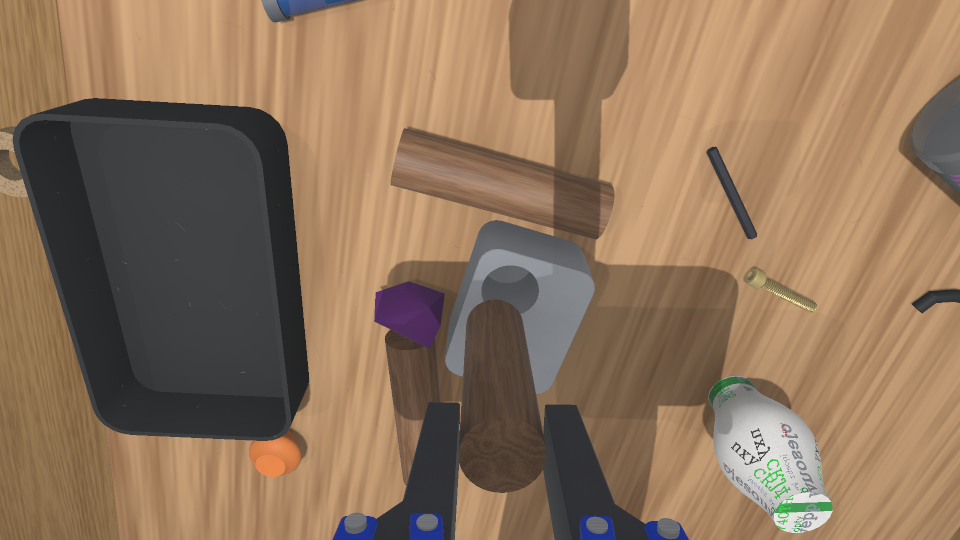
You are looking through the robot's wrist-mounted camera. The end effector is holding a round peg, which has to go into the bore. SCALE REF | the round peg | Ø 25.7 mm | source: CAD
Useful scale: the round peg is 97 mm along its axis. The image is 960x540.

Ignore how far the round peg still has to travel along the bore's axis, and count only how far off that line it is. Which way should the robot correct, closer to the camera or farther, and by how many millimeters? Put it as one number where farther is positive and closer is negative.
-13 mm
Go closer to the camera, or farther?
Closer.
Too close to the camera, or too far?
Too far.
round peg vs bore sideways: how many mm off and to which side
8 mm, left
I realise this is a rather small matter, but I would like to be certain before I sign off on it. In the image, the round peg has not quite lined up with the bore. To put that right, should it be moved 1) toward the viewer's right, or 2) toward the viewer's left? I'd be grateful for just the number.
1
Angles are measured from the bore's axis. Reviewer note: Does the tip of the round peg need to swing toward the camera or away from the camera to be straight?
The tip needs to swing 9° toward the camera.
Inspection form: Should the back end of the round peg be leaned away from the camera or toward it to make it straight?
The back end should be leaned 9° away from the camera.
